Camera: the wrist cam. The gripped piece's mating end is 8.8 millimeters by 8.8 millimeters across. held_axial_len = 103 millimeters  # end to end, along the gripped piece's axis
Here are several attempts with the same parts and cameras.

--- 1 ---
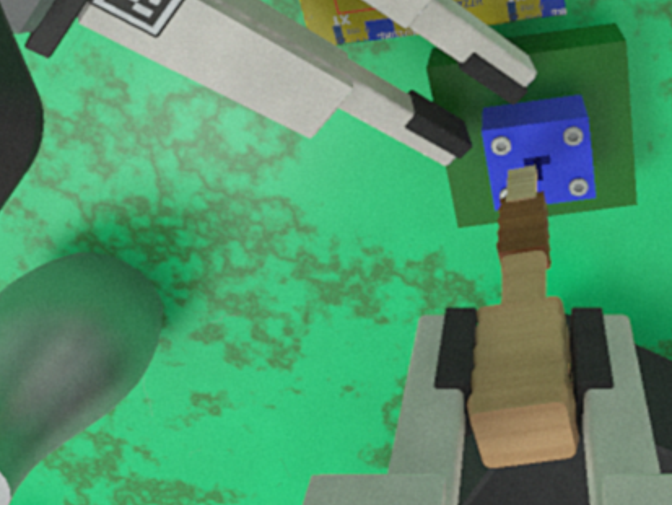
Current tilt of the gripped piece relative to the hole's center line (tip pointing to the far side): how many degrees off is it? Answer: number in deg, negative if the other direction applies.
-1
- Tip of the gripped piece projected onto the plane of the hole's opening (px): (522, 166)

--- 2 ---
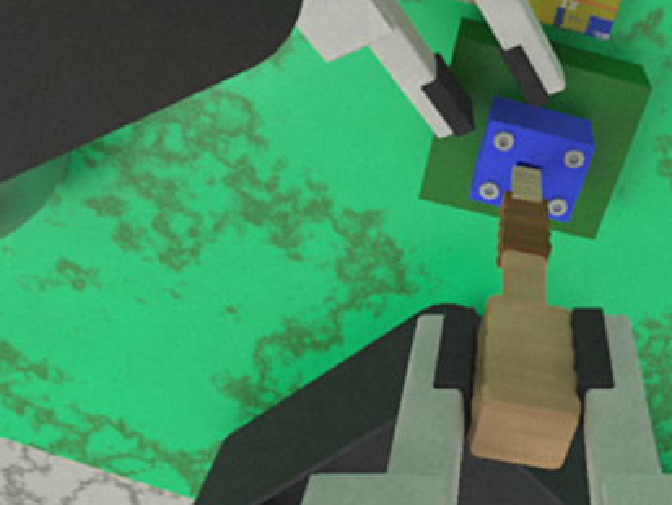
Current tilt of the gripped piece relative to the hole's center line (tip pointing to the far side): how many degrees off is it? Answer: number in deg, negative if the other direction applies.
0
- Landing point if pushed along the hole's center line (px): (523, 170)

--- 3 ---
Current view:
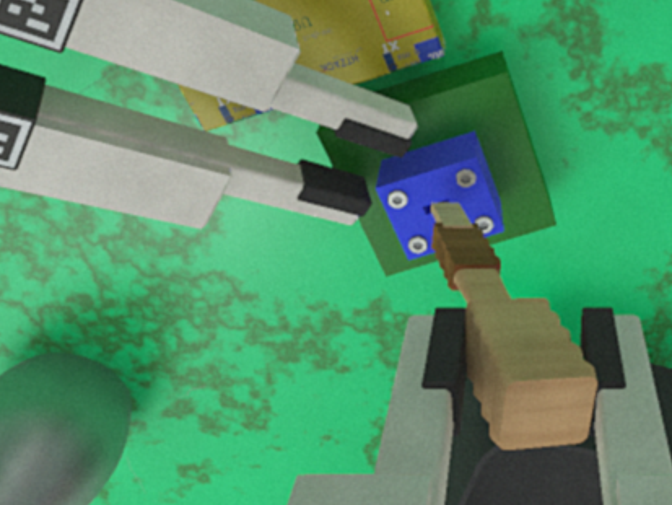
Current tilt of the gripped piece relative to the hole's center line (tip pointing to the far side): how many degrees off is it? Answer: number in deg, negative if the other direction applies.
9
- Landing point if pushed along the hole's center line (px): (444, 203)

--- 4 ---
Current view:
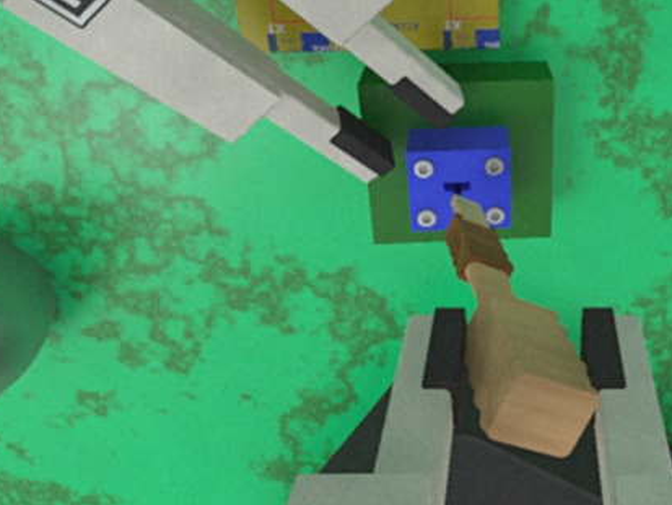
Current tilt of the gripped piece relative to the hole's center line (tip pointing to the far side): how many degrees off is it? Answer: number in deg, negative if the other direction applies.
6
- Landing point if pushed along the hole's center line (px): (460, 191)

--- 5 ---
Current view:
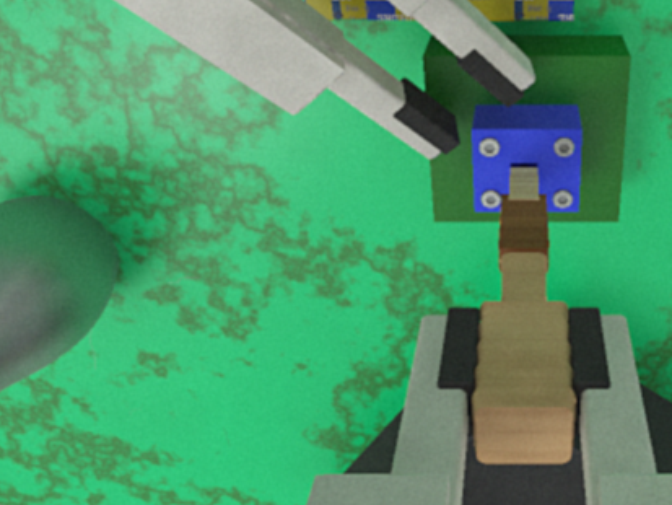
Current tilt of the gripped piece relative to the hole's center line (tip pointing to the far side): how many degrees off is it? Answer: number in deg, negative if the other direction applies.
0
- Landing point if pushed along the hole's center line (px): (523, 175)

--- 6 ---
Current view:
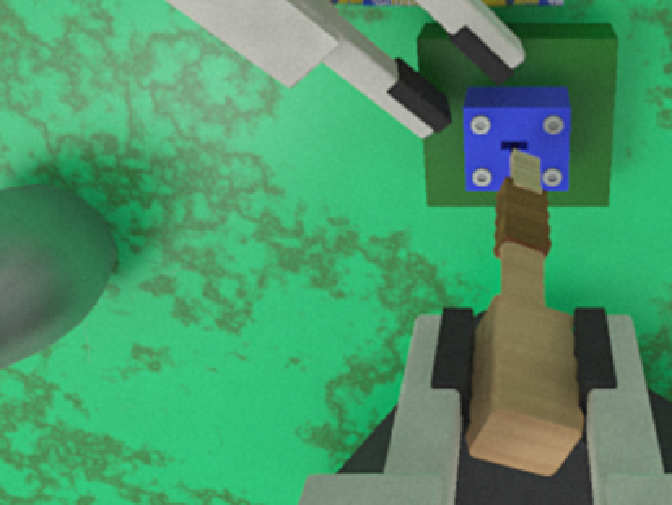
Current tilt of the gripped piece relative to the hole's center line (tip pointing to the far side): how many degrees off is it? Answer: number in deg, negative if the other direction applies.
-7
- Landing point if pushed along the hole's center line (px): (521, 150)

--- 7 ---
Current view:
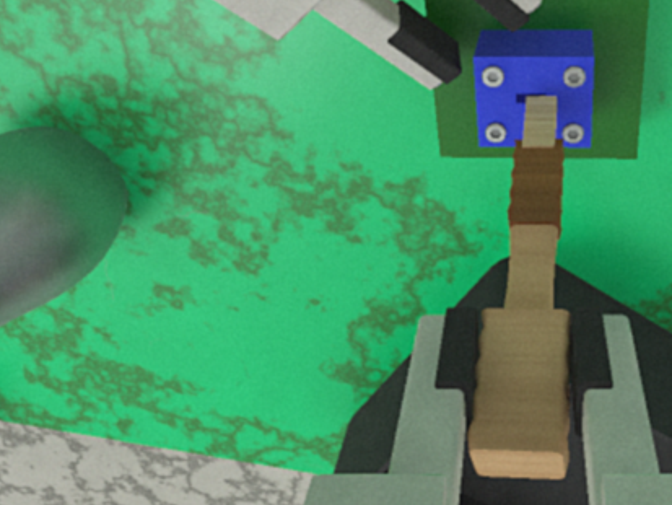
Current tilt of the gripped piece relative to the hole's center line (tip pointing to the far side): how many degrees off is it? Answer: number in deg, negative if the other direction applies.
-16
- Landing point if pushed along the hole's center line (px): (542, 104)

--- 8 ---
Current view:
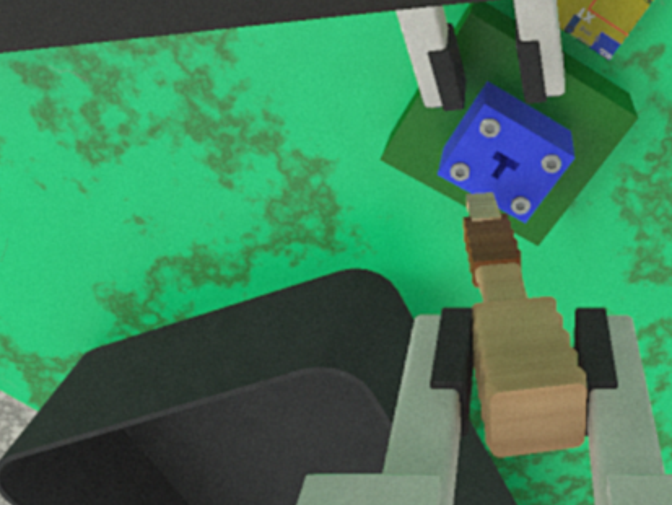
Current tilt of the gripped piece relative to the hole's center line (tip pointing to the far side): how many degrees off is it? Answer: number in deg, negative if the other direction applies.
8
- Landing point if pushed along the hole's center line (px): (481, 191)
